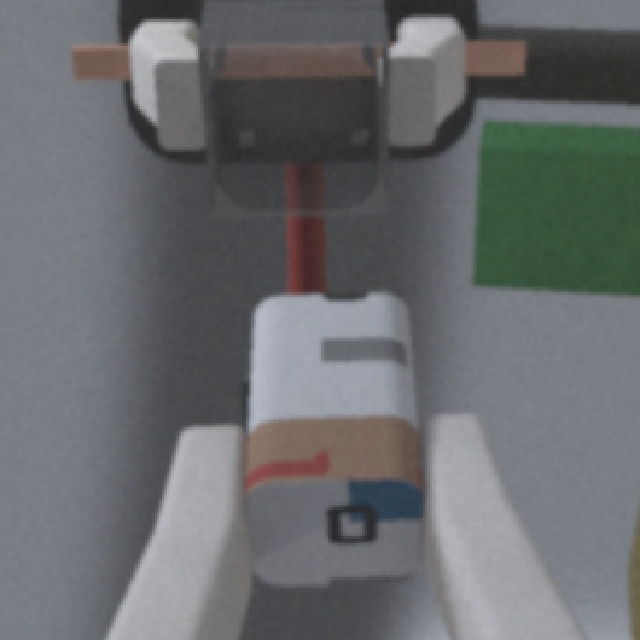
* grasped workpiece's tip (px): (332, 350)
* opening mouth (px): (297, 137)
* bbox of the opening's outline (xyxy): [205, 54, 382, 212]
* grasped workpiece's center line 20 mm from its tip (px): (334, 441)
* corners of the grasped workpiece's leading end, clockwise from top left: (251, 296), (408, 291), (406, 398), (264, 403)
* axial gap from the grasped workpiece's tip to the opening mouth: 42.6 mm
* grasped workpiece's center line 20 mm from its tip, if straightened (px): (336, 431)
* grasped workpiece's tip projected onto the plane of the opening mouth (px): (326, 214)
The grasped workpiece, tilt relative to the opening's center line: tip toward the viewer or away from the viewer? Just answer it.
toward
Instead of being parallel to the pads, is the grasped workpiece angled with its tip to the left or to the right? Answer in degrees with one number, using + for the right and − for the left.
1
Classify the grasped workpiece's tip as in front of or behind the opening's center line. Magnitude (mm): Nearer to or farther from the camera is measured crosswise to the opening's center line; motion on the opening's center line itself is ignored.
16.3 mm behind
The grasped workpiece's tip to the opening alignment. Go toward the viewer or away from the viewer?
toward
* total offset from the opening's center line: 17.1 mm
